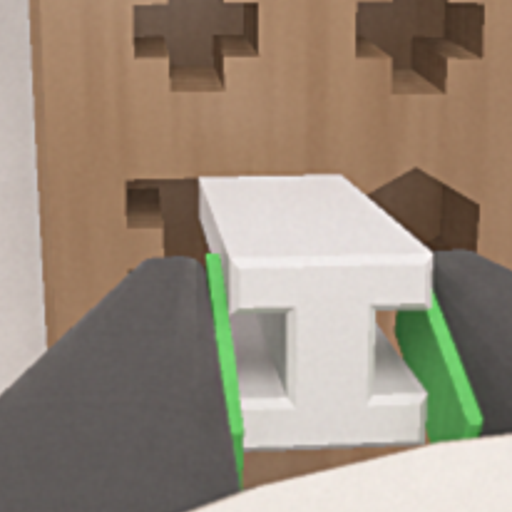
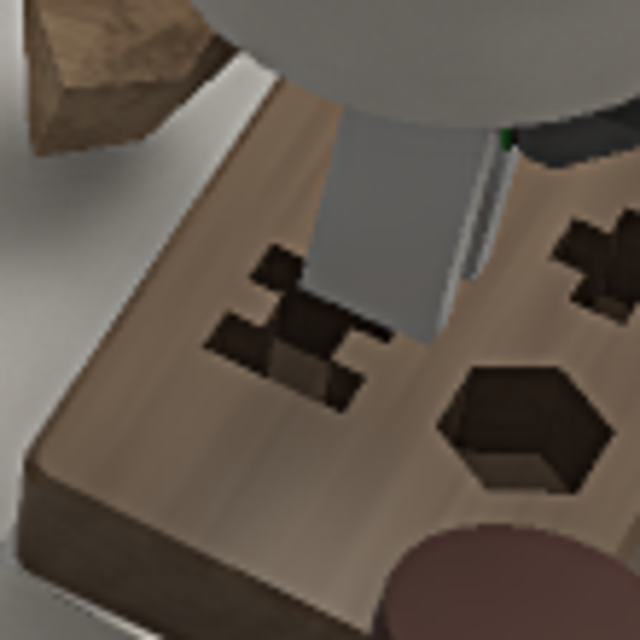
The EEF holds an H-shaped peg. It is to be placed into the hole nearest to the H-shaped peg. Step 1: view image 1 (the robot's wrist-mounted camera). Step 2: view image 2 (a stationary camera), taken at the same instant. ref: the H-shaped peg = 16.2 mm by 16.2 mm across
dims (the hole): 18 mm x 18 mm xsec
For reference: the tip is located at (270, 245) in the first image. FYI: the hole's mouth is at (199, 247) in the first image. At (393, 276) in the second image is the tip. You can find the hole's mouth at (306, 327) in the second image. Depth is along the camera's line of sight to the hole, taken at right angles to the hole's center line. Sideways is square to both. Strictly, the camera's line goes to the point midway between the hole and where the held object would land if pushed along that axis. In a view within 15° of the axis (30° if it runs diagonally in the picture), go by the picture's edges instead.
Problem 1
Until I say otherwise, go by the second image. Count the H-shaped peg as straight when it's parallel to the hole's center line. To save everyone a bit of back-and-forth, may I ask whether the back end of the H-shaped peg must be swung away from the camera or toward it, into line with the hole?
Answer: Toward
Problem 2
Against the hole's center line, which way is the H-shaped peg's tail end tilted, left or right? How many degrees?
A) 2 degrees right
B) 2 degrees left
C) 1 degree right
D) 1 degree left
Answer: A
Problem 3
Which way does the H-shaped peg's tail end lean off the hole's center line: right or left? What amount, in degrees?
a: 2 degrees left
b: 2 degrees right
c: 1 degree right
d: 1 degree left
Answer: b
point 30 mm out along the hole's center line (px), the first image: (215, 338)
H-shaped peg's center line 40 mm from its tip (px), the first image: (323, 340)
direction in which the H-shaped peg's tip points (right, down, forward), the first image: [0.01, -0.29, 0.96]
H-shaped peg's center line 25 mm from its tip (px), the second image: (430, 137)
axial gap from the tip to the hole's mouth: 11.8 mm
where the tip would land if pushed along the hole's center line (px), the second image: (381, 331)
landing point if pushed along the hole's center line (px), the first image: (259, 215)
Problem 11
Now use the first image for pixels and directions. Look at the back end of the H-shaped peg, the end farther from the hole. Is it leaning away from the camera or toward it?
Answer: Toward it
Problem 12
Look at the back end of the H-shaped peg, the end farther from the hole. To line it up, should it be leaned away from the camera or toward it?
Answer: Away
